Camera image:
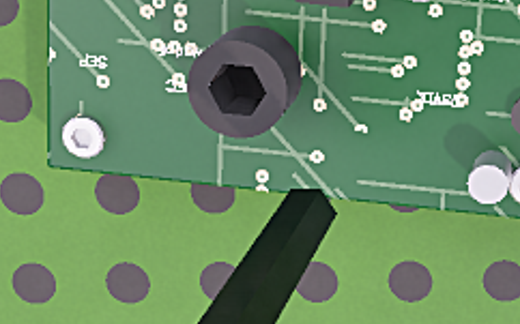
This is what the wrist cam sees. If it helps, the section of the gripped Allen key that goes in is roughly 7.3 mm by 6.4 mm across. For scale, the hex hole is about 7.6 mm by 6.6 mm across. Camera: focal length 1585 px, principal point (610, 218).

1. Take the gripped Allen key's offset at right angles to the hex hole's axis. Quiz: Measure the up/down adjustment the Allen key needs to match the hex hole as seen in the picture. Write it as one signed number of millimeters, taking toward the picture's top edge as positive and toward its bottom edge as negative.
+11.8 mm
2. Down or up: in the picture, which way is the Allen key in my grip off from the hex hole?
down
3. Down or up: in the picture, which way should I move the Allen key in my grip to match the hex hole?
up
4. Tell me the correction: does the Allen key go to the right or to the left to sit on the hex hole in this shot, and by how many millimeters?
To the left, 11.4 millimeters
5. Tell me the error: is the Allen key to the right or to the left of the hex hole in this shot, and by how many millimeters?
To the right, 11.4 millimeters
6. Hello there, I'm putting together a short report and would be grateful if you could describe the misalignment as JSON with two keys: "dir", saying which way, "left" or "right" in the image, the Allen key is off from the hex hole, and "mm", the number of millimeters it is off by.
{"dir": "right", "mm": 11.4}
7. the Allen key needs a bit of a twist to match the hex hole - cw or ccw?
cw
